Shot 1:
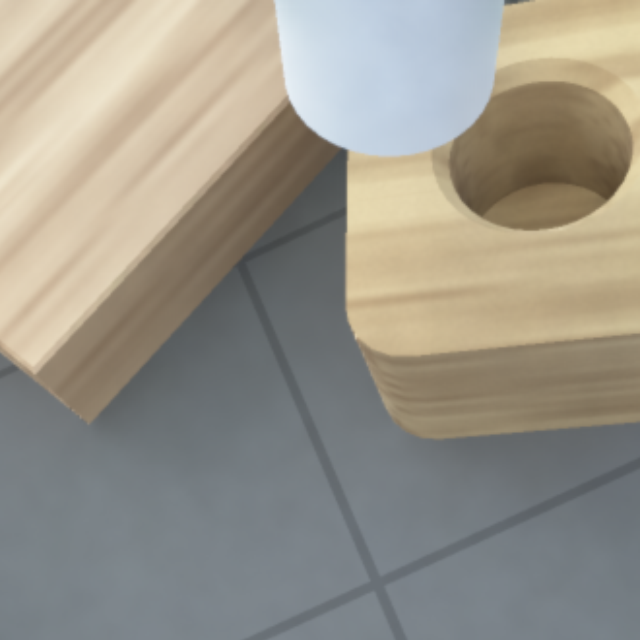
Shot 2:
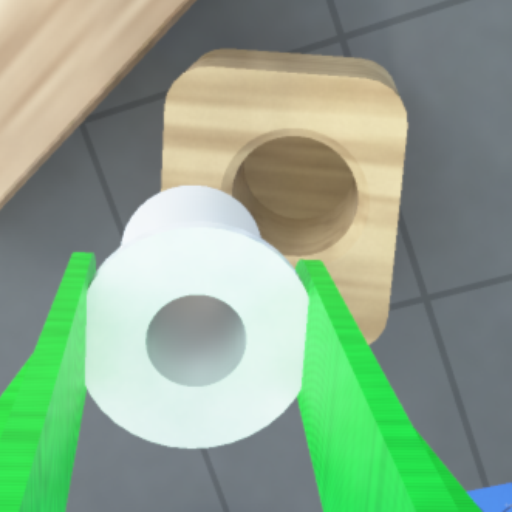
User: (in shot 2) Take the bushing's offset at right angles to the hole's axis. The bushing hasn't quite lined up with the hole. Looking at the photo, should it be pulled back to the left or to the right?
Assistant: It should be pulled back to the right.
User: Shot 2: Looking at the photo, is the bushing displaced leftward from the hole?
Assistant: Yes
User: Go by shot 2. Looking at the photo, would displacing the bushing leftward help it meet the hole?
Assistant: No
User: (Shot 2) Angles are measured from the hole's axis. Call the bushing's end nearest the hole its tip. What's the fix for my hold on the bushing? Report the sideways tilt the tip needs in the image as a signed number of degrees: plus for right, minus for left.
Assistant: 11°
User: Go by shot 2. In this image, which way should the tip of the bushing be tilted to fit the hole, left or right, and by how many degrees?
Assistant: Right, 11 degrees
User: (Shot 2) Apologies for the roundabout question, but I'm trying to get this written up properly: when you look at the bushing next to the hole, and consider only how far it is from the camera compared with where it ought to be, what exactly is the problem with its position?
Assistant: It's too far from the camera
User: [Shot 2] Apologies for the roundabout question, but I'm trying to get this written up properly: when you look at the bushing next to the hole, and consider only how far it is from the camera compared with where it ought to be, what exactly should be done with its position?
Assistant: Move it closer to the camera
